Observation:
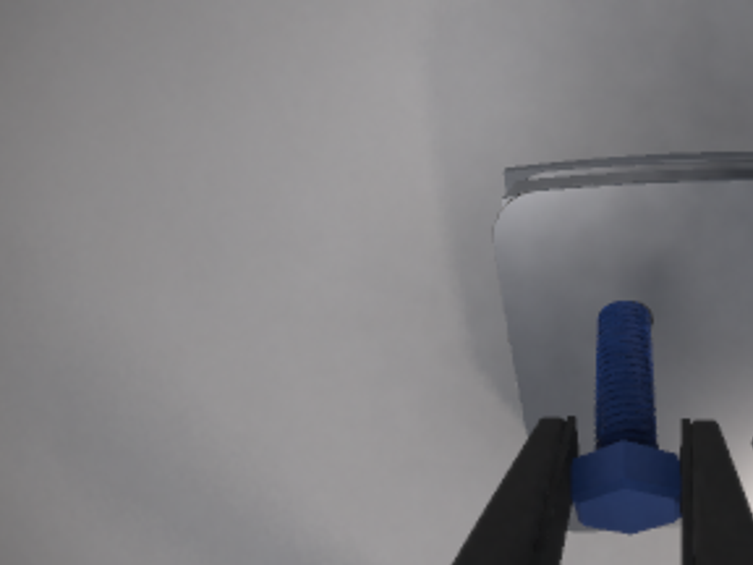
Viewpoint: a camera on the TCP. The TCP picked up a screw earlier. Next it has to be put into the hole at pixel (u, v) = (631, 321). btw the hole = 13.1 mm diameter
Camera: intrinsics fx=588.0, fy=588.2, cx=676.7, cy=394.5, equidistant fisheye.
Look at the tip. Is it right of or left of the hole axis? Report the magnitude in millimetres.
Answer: 1.8 mm left
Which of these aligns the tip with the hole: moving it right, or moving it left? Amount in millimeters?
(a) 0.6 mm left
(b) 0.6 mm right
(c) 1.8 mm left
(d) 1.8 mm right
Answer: d
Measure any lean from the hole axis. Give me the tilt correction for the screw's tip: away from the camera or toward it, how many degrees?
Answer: Away from the camera, 21°
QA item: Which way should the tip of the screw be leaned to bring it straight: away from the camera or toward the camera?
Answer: The tip should be leaned 21° away from the camera.
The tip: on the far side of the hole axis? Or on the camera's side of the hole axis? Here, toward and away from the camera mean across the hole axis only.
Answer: Camera's side
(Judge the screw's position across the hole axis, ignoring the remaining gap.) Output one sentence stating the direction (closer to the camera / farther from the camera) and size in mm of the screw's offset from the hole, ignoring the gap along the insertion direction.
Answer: The screw is 18.6 mm closer to the camera.
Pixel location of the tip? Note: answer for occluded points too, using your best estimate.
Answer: x=623, y=318
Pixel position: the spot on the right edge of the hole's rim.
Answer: x=653, y=320
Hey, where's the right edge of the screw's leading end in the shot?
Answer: x=649, y=317
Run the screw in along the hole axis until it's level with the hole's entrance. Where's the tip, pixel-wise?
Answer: x=623, y=261
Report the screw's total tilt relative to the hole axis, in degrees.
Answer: 21
